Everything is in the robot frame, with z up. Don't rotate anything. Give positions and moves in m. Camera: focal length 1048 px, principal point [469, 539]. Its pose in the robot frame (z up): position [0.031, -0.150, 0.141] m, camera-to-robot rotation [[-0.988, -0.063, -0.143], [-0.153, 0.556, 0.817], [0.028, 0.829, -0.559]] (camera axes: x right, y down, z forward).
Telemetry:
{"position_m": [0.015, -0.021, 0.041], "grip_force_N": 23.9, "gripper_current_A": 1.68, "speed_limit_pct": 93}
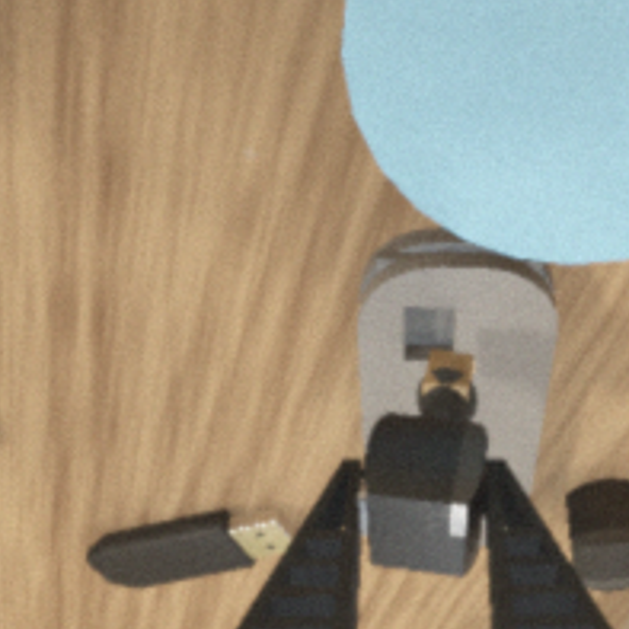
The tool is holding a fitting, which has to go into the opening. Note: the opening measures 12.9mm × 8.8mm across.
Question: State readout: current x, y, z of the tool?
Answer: [0.015, -0.021, 0.041]

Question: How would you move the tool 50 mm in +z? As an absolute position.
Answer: [0.015, -0.021, 0.091]

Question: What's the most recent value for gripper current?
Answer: 1.68 A

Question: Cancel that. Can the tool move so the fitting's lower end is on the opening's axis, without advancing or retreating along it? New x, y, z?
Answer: [0.019, -0.021, 0.041]
